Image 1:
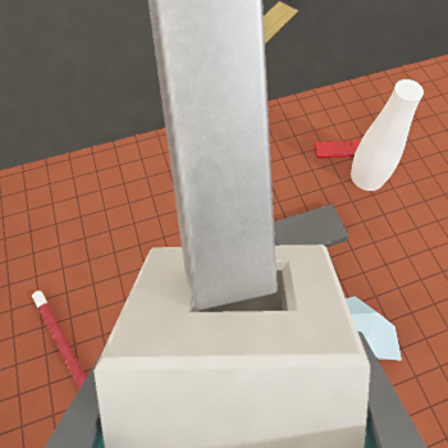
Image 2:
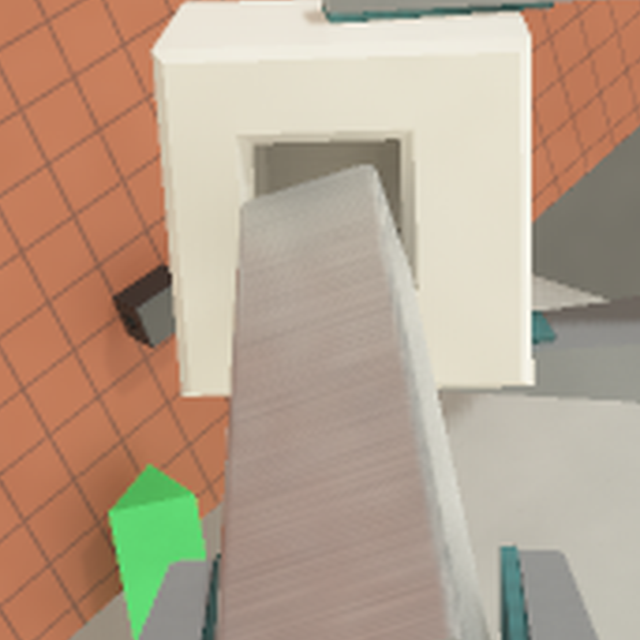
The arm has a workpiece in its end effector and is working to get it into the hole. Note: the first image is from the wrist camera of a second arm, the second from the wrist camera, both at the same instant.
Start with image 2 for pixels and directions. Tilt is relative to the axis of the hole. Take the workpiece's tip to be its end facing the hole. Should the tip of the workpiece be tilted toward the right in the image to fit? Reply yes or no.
yes
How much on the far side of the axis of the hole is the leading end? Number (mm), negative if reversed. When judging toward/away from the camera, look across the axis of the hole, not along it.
3.8
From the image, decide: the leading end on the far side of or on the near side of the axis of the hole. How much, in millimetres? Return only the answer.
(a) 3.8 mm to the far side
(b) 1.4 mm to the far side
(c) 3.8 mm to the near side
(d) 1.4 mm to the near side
a
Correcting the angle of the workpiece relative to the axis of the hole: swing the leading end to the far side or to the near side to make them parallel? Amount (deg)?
far side, 2 degrees
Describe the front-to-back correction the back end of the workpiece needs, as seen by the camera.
Leaning toward the camera
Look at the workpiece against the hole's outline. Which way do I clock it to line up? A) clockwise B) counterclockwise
A
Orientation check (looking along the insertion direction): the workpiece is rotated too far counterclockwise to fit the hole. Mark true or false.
True
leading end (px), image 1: (228, 278)
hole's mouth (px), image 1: (243, 283)
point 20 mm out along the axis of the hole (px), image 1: (242, 209)
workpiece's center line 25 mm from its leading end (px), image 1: (219, 187)
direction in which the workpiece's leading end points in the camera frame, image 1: [0.07, 0.93, 0.37]
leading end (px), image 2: (327, 244)
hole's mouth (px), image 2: (328, 215)
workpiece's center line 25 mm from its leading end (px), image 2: (334, 330)
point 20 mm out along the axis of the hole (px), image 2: (322, 273)
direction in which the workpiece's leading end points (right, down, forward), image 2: [-0.08, -0.32, 0.94]
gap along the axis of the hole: 1.4 mm
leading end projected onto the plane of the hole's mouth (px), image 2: (327, 240)
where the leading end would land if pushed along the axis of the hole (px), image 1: (228, 283)
